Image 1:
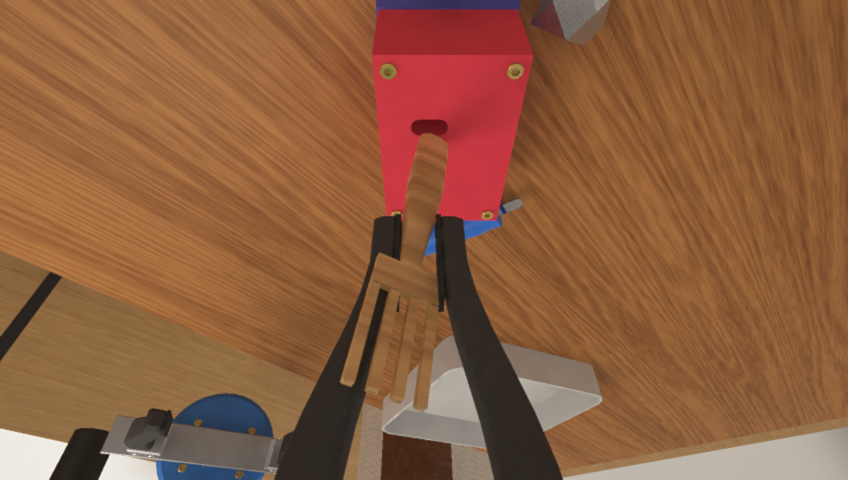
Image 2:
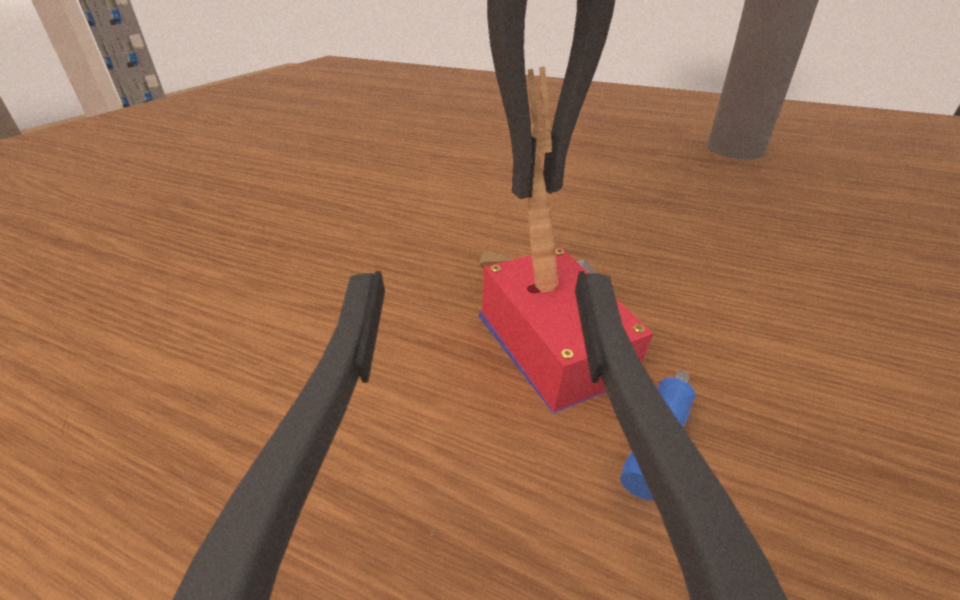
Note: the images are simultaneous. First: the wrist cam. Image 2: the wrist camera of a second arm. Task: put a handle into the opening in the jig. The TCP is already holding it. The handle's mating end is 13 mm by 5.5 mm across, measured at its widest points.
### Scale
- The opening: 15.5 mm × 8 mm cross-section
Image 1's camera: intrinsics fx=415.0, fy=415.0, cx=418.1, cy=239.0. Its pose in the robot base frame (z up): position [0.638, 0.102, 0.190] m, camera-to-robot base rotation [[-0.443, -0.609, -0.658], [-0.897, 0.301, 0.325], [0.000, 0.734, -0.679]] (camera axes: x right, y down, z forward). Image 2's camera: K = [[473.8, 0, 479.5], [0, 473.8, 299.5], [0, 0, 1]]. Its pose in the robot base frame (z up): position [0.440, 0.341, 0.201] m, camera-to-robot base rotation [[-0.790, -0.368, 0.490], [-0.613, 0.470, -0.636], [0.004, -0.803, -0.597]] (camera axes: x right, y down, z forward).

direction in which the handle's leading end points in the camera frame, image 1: [0.12, -0.63, 0.77]
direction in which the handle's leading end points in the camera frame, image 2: [0.16, 0.83, 0.53]
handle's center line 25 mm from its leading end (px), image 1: [429, 168]
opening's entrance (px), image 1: [429, 127]
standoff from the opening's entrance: 1.0 mm
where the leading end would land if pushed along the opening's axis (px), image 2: [547, 291]
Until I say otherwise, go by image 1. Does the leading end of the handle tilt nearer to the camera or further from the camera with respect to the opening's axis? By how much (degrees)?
13° further
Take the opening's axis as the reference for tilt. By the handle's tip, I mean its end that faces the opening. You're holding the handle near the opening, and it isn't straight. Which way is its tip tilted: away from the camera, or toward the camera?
away
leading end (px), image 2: [547, 290]
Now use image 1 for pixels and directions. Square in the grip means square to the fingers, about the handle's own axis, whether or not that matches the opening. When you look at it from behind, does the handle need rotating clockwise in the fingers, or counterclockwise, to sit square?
counterclockwise
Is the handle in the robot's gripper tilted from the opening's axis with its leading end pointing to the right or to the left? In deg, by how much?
6° right
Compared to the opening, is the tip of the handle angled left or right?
Right.
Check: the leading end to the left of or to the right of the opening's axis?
right
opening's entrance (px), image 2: [539, 287]
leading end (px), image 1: [434, 139]
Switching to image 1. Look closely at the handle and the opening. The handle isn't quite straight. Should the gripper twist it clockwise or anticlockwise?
anticlockwise
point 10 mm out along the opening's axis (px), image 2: [541, 274]
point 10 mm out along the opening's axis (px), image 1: [429, 143]
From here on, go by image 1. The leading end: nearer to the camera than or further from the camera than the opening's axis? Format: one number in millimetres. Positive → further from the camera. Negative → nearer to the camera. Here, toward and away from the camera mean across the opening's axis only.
5.2
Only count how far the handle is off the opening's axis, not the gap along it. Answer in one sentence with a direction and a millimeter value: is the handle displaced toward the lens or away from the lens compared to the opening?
It is displaced 5.2 mm away from the lens.
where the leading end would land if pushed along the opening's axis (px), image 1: [434, 137]
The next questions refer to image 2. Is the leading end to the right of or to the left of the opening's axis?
right
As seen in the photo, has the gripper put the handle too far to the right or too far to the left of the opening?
It has put it too far to the right.
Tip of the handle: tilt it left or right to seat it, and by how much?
Left by 13°
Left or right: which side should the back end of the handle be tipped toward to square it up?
Right
